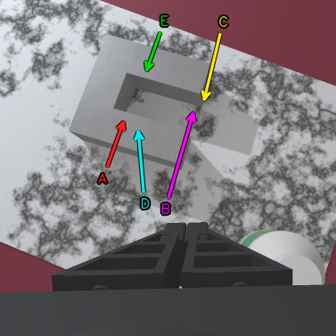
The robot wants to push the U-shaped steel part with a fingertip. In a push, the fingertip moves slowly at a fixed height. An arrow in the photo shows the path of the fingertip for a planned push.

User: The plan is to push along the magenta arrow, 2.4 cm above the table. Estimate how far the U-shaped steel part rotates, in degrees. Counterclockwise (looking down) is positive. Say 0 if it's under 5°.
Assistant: 34
